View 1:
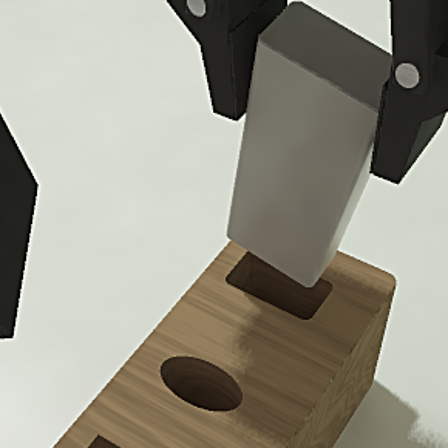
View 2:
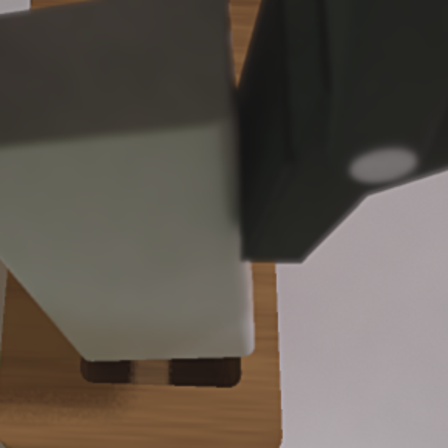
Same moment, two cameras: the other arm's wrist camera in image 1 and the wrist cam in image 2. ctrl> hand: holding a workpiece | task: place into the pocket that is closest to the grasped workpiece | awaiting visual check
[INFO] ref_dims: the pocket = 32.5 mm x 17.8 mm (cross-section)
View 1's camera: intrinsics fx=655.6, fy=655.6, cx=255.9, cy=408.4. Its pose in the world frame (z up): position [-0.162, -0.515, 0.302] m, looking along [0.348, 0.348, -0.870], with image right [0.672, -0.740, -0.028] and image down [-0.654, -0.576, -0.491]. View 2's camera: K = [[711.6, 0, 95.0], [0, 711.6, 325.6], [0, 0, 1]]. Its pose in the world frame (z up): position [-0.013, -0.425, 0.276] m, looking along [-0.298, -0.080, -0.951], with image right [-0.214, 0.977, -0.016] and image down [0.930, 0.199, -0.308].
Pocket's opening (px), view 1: [278, 283]
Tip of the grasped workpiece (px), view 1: [280, 244]
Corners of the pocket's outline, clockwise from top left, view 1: [251, 246], [336, 284], [308, 322], [222, 281]
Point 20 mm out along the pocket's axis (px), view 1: [279, 239]
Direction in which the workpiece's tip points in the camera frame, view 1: [-0.14, 0.36, 0.92]
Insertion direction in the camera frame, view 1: [0.03, 0.49, 0.87]
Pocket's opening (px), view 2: [161, 342]
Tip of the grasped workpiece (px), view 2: [165, 316]
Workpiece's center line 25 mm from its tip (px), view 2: [141, 258]
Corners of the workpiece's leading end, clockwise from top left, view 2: [85, 280], [251, 270], [254, 356], [81, 362]
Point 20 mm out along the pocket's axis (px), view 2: [169, 310]
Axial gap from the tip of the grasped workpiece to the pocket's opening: 17.5 mm
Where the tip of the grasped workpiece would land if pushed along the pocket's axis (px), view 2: [159, 344]
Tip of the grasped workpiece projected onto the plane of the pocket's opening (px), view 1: [280, 282]

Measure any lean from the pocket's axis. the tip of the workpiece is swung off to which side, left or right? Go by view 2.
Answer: right

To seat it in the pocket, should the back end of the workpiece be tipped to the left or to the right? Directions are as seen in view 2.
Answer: right

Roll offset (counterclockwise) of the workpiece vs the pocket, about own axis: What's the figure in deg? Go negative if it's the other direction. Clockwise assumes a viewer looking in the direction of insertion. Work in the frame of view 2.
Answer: 0
